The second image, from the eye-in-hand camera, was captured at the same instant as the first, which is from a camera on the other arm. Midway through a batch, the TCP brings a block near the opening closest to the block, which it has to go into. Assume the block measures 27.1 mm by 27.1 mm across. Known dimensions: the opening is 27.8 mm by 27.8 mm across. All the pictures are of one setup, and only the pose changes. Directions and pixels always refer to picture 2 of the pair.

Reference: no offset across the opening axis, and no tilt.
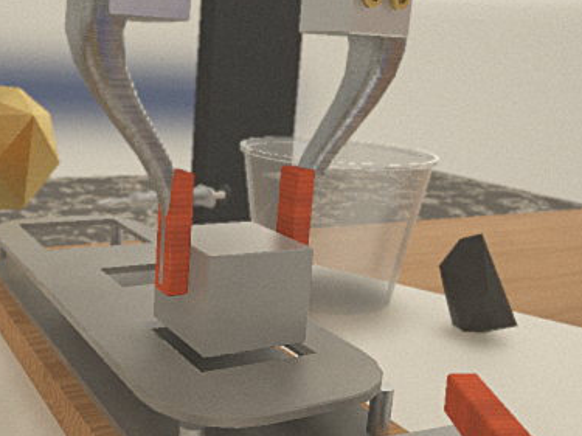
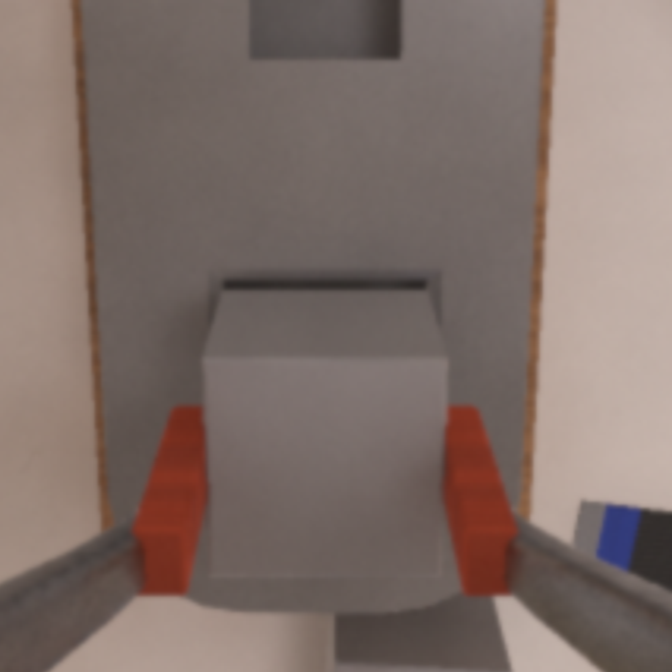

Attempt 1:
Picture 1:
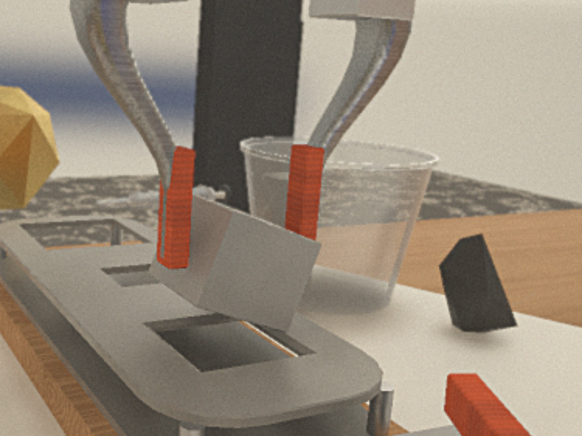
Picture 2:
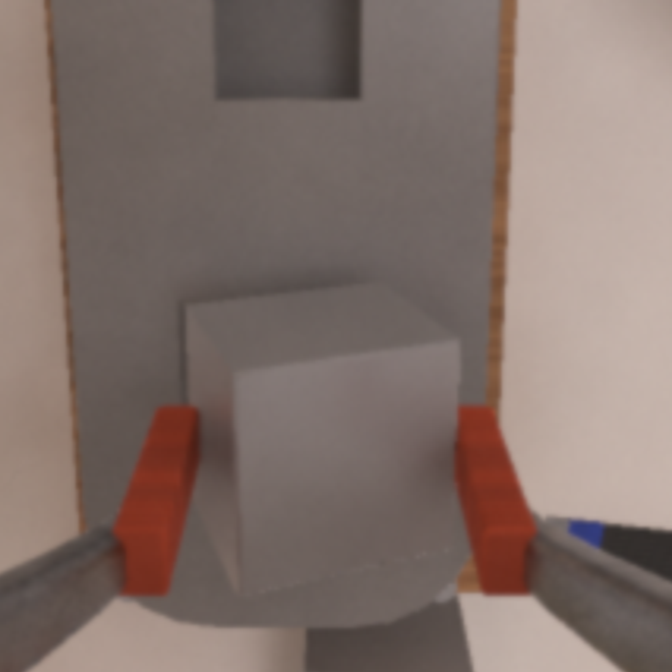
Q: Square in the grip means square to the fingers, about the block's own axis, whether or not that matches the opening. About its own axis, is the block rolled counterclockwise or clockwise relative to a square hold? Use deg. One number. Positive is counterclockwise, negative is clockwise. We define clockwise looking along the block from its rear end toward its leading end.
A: 0

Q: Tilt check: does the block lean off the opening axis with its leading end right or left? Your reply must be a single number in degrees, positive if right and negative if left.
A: -20

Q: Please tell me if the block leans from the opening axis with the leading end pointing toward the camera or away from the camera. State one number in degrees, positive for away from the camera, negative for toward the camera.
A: 2

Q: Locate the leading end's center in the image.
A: [286, 387]

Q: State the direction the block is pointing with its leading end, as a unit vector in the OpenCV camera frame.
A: [-0.35, -0.21, 0.91]

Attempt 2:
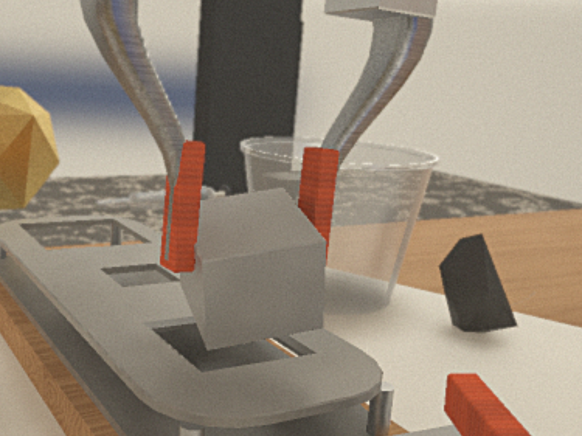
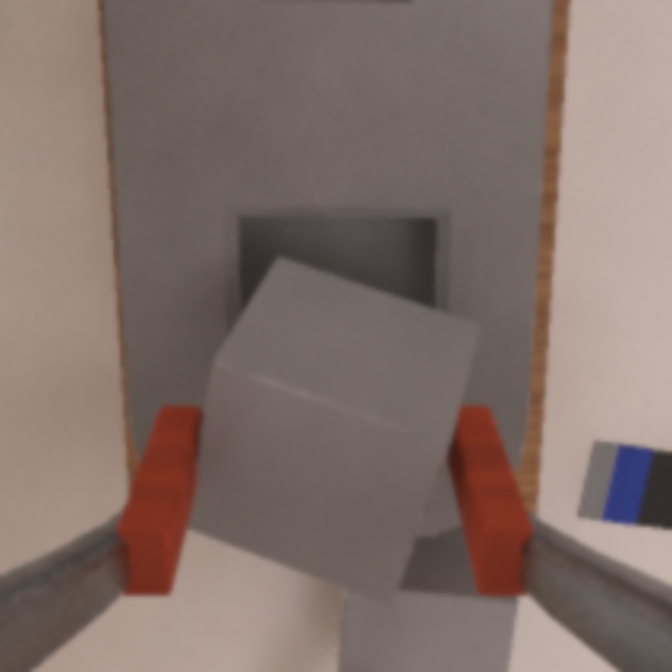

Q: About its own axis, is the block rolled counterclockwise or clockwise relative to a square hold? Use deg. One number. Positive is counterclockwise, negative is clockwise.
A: -12

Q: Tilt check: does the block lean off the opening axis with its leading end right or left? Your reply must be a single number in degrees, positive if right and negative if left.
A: 12

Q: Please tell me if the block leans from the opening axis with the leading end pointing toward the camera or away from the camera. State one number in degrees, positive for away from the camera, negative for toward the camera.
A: -12

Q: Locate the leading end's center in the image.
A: [355, 368]

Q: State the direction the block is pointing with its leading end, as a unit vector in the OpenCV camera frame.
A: [0.27, -0.44, 0.85]

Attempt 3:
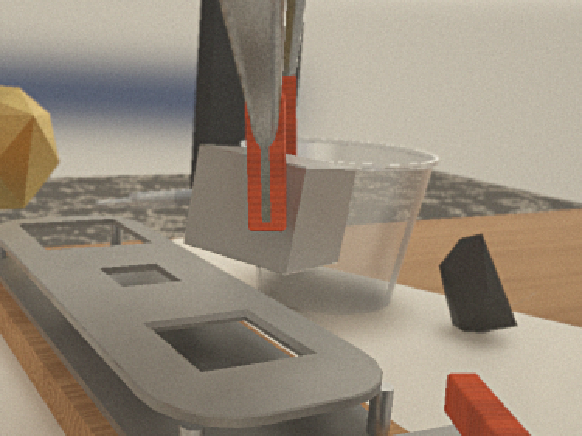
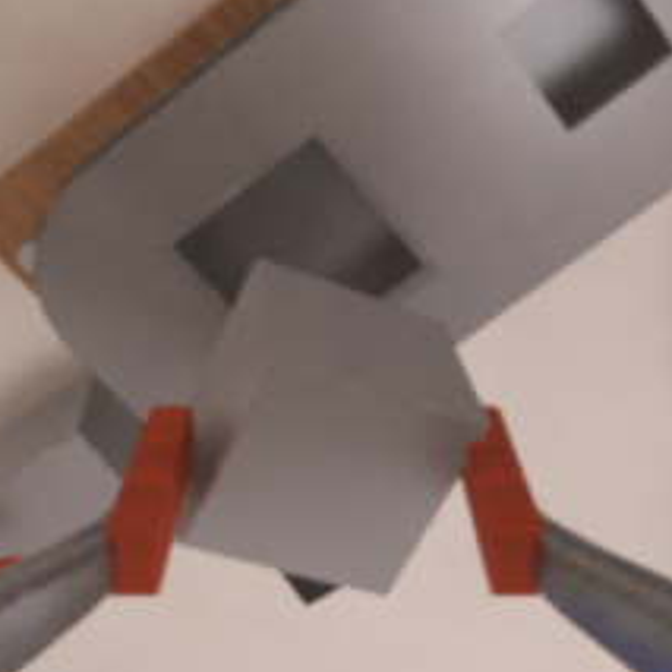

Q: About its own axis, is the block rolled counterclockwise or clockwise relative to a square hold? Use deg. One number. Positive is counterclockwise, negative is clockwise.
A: -25

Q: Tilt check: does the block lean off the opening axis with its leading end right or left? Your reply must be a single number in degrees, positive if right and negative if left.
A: -4

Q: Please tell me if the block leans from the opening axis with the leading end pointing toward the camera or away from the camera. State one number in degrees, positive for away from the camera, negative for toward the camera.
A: -6

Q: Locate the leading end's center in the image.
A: [309, 371]

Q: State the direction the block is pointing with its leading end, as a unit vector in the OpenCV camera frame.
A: [-0.14, -0.40, 0.90]

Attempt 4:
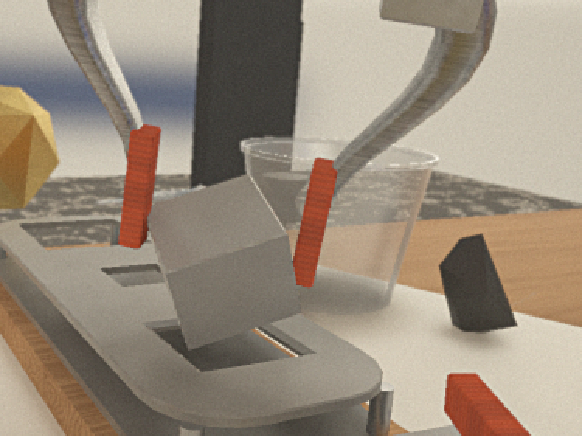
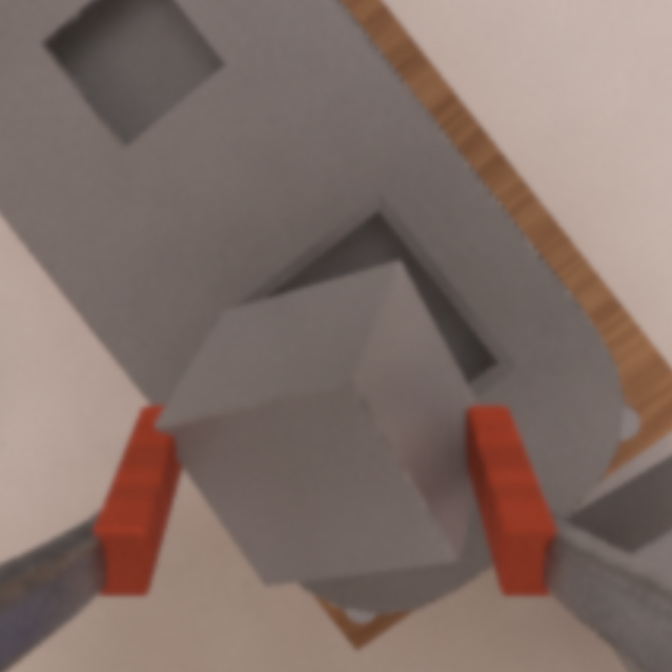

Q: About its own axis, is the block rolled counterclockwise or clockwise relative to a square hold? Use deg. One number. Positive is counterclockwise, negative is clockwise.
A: 29

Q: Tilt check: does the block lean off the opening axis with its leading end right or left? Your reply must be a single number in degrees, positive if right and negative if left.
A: 10

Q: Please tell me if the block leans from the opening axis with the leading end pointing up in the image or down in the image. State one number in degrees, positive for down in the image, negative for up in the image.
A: -25

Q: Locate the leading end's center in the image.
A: [355, 365]

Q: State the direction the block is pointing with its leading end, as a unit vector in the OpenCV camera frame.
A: [0.28, -0.49, 0.82]
